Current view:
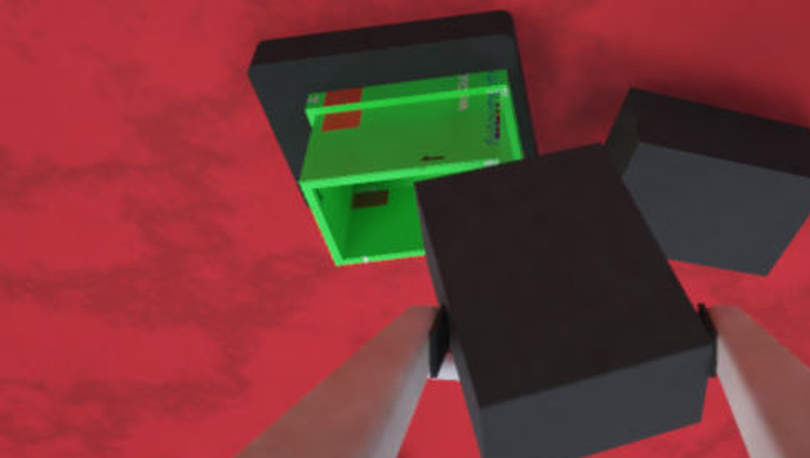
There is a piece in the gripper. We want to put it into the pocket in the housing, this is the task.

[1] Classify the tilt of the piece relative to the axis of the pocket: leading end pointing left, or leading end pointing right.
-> left
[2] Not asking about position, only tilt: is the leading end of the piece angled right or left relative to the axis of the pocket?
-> left
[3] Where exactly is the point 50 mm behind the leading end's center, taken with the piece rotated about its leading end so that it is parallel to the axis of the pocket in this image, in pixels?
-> [514, 403]
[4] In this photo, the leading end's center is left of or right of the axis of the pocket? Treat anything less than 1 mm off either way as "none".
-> right
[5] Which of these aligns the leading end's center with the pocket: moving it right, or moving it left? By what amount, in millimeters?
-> left, 21.9 mm
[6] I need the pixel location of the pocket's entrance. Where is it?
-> [413, 215]
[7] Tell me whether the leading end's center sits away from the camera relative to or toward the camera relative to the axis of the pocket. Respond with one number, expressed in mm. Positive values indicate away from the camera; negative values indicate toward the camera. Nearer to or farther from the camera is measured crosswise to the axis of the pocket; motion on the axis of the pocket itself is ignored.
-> -20.2
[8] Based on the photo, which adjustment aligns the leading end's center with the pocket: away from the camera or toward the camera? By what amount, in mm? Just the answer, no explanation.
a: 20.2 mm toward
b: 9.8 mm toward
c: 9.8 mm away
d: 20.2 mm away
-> d
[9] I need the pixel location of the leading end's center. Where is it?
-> [511, 201]
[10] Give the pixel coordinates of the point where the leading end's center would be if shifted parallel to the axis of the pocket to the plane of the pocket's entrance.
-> [511, 157]
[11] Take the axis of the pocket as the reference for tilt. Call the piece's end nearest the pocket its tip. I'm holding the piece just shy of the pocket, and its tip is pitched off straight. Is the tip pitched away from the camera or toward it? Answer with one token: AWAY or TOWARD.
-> AWAY
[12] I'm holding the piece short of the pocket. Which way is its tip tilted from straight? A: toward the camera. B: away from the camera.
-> B
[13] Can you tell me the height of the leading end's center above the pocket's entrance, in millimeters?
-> 14.3 mm
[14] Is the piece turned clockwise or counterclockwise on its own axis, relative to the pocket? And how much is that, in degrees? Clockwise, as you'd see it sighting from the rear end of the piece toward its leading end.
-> clockwise, 6.5 degrees
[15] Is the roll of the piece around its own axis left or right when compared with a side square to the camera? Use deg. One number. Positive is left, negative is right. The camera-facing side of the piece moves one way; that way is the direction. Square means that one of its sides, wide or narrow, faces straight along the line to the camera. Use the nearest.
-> -13.4
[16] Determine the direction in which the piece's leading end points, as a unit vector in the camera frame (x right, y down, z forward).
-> [-0.31, -0.61, 0.72]
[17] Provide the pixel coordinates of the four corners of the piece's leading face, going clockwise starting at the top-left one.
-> [412, 181], [600, 141], [598, 219], [425, 260]
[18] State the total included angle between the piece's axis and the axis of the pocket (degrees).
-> 15.0 degrees
